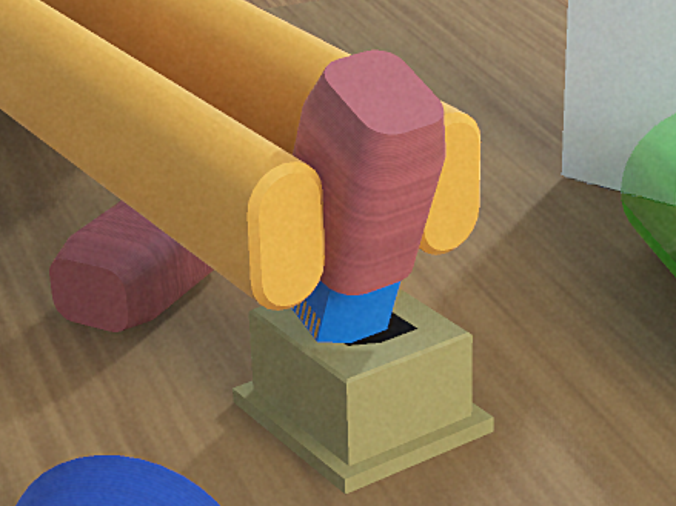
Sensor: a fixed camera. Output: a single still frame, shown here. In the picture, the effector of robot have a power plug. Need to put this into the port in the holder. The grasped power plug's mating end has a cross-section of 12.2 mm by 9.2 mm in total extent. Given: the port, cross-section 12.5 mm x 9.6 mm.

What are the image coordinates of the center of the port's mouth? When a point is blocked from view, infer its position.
(358, 320)
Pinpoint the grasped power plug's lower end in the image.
(329, 308)
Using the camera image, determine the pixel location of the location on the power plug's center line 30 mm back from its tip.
(374, 130)
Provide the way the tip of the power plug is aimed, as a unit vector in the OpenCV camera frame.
[-0.16, 0.68, 0.72]
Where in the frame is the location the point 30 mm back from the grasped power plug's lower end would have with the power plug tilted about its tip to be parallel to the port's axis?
(321, 84)
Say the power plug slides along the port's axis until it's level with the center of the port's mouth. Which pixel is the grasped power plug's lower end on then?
(330, 332)
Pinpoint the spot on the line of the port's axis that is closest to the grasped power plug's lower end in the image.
(357, 297)
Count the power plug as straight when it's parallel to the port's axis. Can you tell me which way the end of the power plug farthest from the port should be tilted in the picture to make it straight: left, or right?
Left
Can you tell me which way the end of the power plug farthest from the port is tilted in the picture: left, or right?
Right
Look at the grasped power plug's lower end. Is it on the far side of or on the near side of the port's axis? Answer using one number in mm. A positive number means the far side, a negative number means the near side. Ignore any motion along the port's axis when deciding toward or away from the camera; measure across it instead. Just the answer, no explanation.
-3
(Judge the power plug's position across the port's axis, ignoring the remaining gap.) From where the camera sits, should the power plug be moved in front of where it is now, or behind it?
behind
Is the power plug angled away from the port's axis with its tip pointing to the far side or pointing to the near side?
Far side
